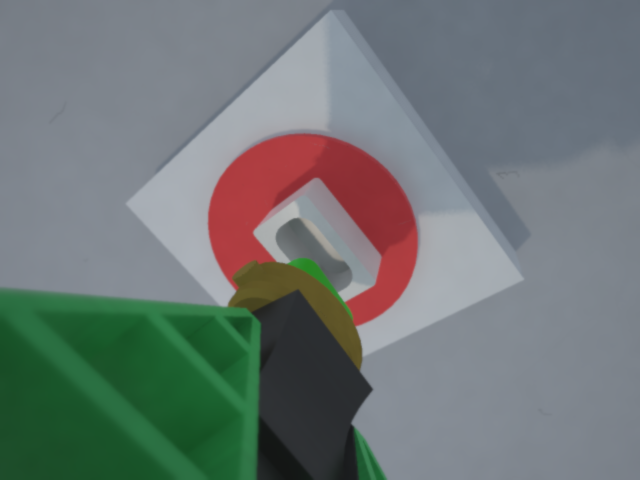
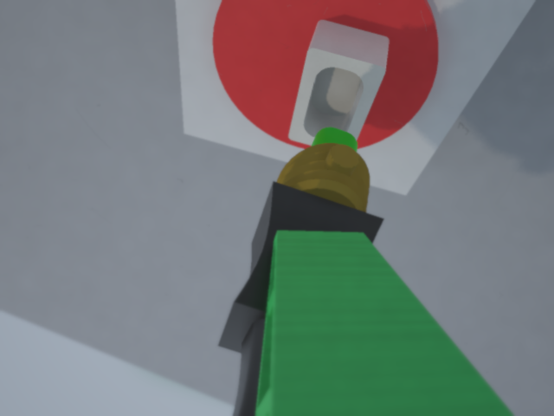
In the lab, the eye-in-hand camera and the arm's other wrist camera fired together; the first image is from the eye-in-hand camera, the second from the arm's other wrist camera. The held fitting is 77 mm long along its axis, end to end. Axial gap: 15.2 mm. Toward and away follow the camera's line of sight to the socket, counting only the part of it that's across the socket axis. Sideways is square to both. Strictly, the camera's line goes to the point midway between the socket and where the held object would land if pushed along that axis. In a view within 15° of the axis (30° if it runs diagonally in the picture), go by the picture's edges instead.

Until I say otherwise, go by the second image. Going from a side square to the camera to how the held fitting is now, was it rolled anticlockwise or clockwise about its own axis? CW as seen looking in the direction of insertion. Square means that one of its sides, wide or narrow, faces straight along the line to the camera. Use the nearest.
clockwise
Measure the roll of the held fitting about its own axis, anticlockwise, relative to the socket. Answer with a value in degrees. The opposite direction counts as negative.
-5
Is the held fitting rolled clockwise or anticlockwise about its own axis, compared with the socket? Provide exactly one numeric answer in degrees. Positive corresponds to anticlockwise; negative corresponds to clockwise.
-5
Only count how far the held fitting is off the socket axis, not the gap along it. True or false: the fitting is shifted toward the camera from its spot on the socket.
False
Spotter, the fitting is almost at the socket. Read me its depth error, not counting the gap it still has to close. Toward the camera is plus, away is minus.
-4 mm
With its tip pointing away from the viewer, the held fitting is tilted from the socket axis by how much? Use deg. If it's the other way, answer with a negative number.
0
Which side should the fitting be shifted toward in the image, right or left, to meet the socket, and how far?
Left, 2 mm
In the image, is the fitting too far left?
No
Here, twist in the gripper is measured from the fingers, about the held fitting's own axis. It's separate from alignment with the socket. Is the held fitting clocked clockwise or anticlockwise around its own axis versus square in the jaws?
clockwise
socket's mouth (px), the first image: x=314, y=257
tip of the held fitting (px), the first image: x=317, y=295
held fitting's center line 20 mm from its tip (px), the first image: x=294, y=348
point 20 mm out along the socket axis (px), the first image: x=293, y=297
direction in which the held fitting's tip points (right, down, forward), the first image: [0.23, -0.44, 0.87]
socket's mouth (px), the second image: x=331, y=107
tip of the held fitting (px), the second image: x=327, y=158
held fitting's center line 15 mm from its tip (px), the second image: x=317, y=202
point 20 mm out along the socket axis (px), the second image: x=319, y=158
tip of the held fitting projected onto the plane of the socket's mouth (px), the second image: x=335, y=121
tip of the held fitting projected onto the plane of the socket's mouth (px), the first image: x=330, y=265
